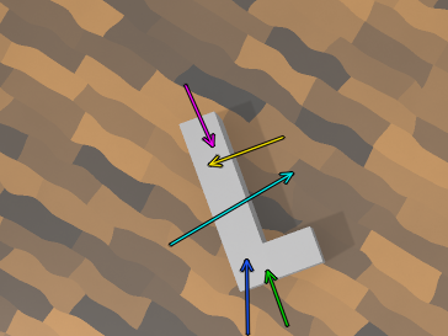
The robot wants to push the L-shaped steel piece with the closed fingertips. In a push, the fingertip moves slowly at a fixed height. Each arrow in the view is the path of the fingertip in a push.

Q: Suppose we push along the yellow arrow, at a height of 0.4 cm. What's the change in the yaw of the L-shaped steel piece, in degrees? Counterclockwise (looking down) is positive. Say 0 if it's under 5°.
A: 22
